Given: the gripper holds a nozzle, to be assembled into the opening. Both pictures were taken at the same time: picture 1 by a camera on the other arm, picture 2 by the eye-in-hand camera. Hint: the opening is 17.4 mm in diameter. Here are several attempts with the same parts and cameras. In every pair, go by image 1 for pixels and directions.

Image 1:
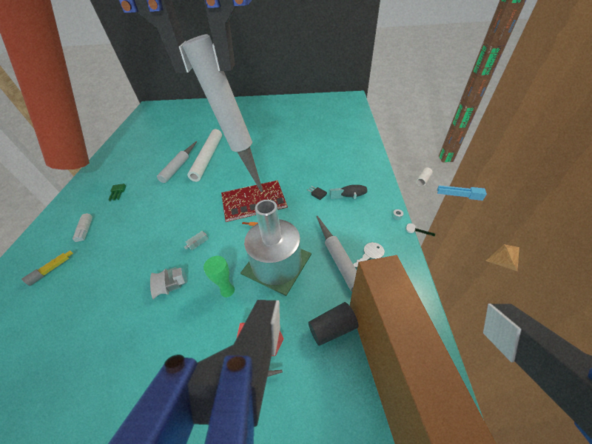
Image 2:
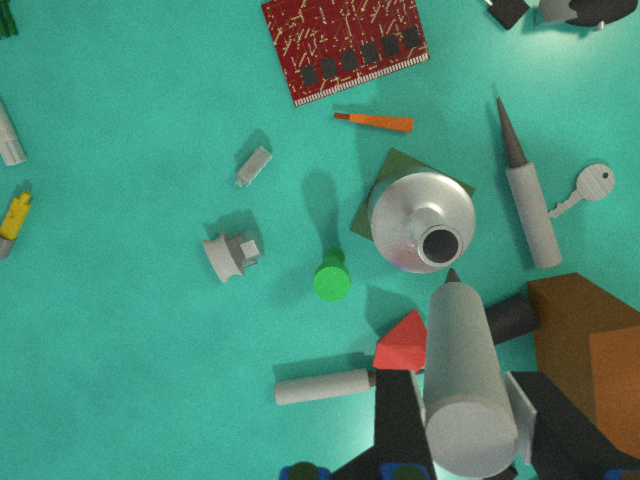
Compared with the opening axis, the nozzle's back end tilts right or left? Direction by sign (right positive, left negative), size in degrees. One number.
-10
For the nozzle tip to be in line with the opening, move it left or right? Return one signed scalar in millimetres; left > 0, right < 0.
-1
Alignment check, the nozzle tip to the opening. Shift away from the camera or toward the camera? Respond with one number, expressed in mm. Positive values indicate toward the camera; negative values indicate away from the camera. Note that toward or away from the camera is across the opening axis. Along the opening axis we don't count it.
-4
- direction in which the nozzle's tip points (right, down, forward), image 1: [0.25, 0.69, 0.68]

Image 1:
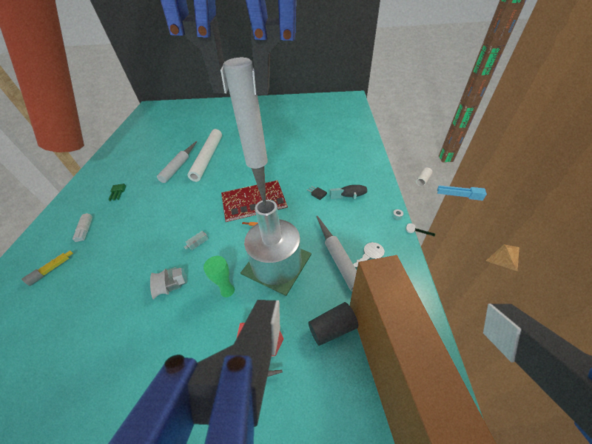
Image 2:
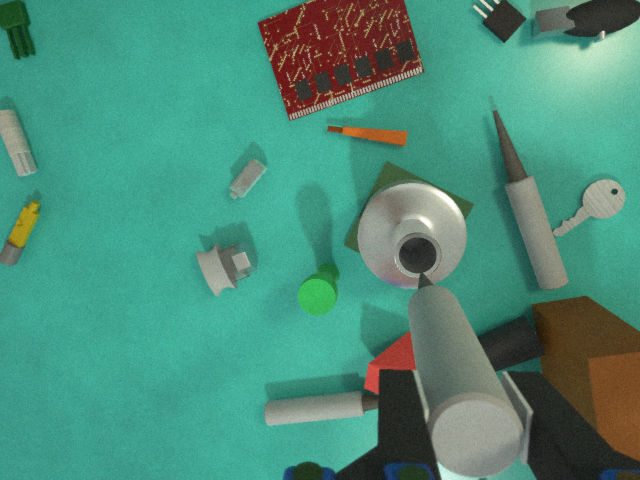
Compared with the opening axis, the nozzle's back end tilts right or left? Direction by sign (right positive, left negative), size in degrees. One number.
0
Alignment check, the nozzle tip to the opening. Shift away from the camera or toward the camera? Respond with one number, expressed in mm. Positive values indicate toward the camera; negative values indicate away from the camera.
-7
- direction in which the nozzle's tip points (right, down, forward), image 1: [0.06, 0.67, 0.74]

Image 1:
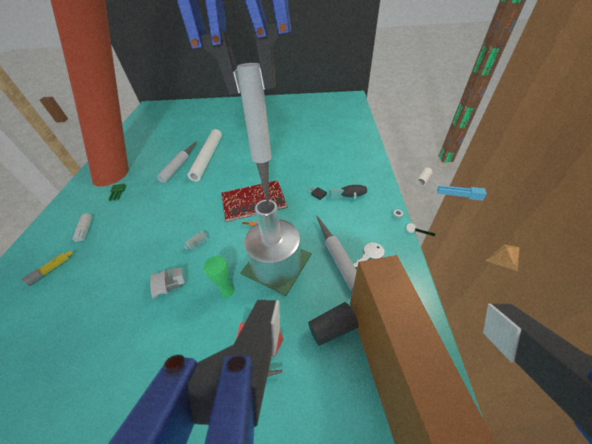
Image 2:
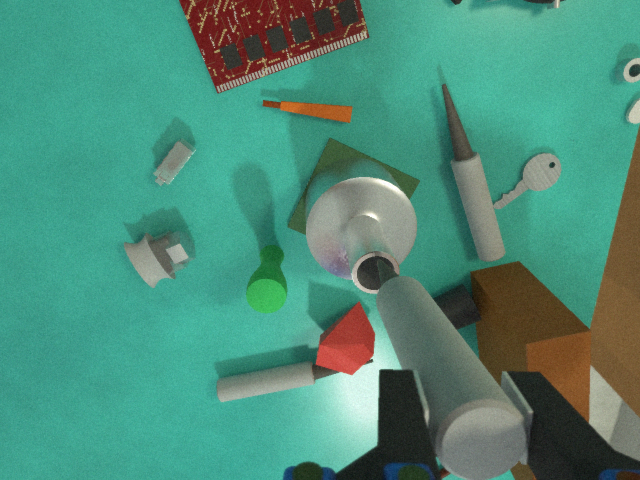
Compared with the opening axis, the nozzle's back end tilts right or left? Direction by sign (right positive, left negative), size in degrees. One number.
2
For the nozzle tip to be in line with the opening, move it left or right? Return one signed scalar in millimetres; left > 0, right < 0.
3
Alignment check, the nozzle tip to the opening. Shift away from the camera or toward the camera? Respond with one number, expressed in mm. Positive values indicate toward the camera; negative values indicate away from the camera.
6
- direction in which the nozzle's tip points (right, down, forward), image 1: [0.05, 0.79, 0.61]

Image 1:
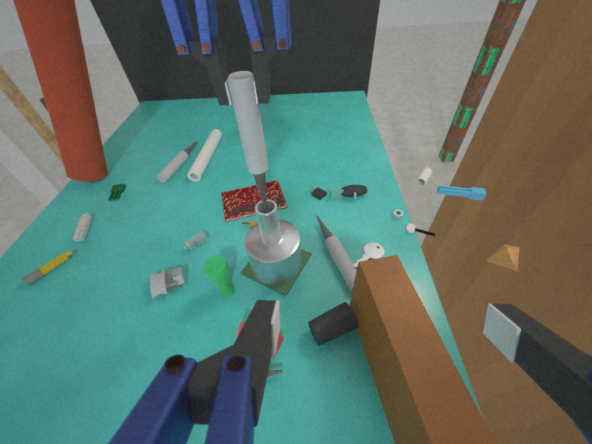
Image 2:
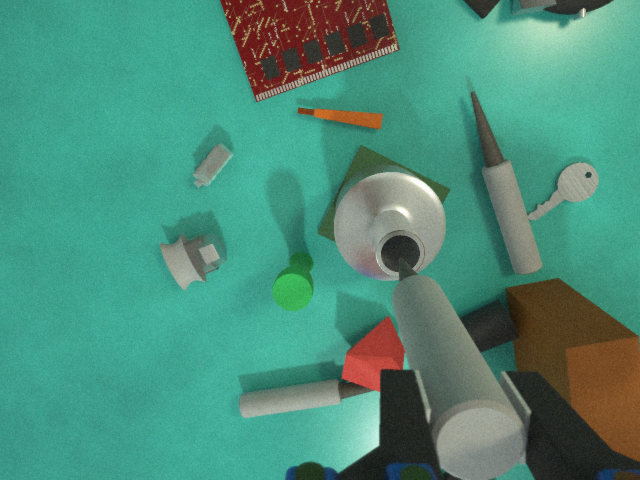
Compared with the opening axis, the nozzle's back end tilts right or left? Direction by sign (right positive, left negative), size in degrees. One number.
0
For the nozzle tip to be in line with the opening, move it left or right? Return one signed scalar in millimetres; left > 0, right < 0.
0
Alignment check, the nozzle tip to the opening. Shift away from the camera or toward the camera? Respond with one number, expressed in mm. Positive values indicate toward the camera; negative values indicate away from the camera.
-3
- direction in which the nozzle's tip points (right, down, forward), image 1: [0.05, 0.68, 0.73]
